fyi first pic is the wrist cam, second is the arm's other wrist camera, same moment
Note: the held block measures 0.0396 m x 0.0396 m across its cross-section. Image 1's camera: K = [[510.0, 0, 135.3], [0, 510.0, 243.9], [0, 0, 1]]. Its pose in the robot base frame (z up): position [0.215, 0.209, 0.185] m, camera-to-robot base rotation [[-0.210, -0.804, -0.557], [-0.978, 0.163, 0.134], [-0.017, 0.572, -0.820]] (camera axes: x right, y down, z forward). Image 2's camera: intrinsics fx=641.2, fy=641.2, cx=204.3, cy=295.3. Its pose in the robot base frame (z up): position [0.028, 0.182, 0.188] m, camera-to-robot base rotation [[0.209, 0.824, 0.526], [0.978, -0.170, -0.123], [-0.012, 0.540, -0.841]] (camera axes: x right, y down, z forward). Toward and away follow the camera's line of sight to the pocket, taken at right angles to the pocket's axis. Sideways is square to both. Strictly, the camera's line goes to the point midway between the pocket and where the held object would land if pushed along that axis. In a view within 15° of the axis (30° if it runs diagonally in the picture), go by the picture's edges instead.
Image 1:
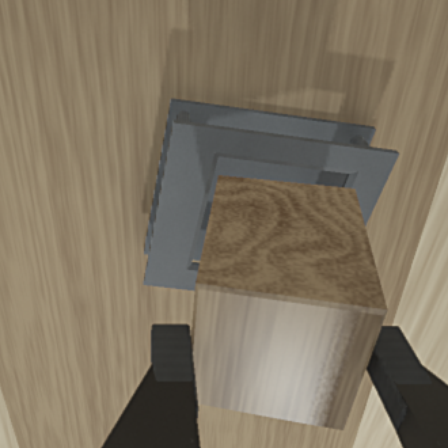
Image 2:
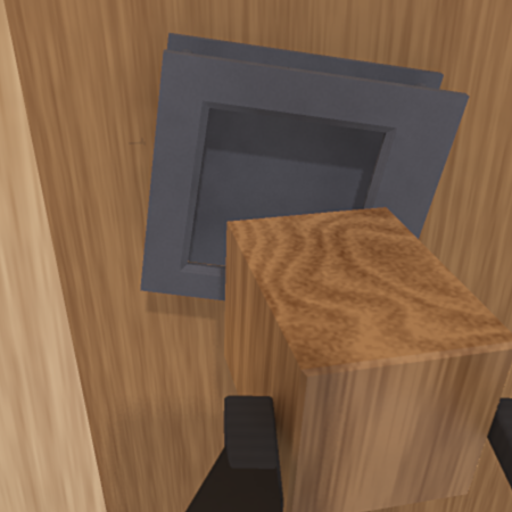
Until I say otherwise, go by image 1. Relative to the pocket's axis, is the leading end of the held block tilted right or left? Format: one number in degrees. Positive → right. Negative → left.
11
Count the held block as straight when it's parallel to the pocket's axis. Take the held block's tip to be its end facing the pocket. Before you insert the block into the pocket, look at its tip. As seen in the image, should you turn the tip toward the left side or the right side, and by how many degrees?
The left side, 11 degrees
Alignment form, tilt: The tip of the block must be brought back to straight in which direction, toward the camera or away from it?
The tip must be brought back 6° toward the camera.
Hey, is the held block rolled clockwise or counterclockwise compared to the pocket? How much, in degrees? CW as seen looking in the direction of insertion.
counterclockwise, 8 degrees
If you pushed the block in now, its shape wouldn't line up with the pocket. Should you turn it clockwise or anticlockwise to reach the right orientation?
Turn it clockwise.
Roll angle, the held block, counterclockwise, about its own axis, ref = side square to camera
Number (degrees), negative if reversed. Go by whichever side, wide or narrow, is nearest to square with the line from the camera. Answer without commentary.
-8
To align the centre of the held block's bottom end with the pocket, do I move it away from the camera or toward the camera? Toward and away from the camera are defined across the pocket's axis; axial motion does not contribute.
away
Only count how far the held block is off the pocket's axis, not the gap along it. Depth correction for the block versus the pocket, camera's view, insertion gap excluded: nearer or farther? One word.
farther
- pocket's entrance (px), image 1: (266, 223)
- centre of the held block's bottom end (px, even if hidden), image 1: (274, 235)
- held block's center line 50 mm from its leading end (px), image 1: (274, 346)
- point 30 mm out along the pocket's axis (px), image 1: (284, 273)
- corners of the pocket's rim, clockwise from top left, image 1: (218, 158), (351, 175), (307, 279), (191, 266)
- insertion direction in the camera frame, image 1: [0.02, -0.57, 0.82]
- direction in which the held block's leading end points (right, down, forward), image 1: [0.22, -0.55, 0.81]
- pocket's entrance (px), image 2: (281, 204)
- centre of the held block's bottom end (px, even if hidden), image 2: (300, 282)
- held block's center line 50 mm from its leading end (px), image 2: (383, 419)
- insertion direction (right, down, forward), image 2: [0.01, -0.54, 0.84]
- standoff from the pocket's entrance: 23.9 mm
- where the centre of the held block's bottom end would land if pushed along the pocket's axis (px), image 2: (290, 239)
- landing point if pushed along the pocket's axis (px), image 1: (261, 198)
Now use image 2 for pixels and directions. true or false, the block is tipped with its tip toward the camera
true
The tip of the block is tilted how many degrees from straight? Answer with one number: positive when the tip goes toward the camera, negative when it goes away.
+4°
